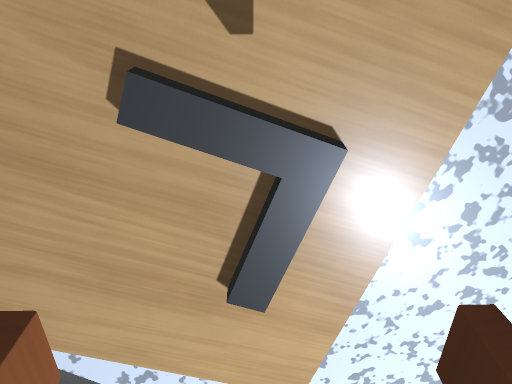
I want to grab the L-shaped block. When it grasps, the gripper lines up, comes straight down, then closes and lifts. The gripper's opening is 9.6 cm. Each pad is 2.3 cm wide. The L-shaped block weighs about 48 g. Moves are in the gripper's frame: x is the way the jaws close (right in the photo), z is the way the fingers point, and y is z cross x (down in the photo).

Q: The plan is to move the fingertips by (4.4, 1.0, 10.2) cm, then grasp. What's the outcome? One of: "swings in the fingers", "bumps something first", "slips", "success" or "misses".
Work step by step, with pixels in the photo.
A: Open fingertips: (241, 190) and (431, 188)
Their height above the table: 0.6 cm
Way in: clear.
The fingers overlap it by 0.6 cm from their tips.
Width at the pads: 2.8 cm
Once gripped, the pads press on it about 10° from head-on.
Weight: about 48 g
Center of mass: (253, 188), 2.2 cm horizontally from the middle of where it's gripped
The pads can hold that.
Answer: success
